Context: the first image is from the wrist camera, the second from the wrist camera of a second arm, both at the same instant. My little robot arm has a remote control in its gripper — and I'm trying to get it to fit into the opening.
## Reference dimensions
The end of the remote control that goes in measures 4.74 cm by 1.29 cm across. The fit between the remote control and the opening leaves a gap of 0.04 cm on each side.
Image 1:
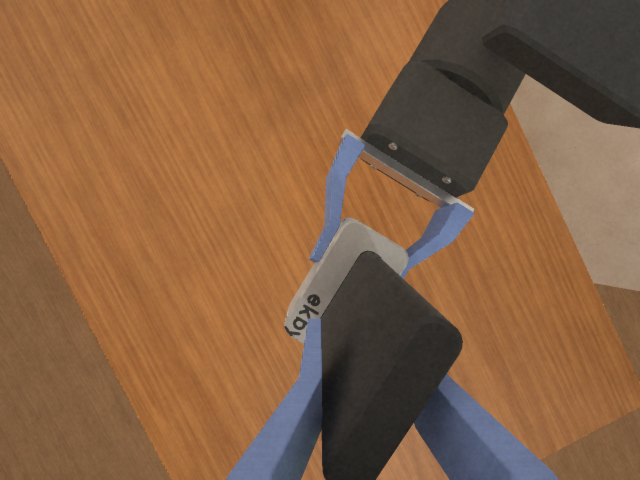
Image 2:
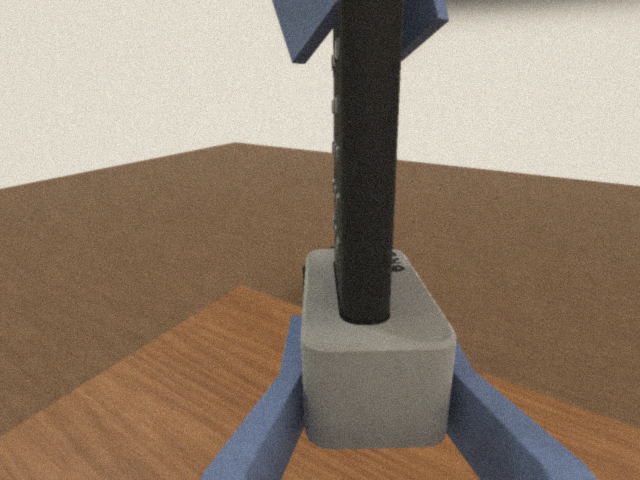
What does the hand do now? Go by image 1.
It's lined up and straight, so slide it straight in.
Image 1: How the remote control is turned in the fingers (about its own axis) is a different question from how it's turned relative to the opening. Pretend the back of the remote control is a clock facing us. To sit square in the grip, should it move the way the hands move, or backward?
It should move backward, 32°.
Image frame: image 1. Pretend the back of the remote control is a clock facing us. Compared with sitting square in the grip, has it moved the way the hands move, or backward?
It has moved the way the hands move, 32°.
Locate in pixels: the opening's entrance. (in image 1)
(350, 293)
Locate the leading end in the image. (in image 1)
(350, 293)
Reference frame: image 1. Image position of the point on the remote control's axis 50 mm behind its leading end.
(362, 327)
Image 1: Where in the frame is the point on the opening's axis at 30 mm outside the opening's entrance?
(357, 311)
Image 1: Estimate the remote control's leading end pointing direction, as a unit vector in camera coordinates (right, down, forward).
[-0.01, -0.11, 0.99]
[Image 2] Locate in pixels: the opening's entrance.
(357, 284)
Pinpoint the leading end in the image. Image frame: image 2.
(358, 284)
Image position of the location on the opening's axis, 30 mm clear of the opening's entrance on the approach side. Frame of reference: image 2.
(358, 190)
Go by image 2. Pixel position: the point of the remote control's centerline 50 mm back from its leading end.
(360, 116)
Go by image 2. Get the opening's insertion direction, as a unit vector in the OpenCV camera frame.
[0.02, 0.95, 0.31]
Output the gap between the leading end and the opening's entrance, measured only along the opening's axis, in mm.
0 mm
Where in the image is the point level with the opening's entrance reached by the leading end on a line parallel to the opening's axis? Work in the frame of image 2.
(358, 284)
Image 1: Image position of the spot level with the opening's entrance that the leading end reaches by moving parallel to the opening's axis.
(350, 293)
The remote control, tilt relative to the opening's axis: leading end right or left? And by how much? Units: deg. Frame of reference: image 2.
0°
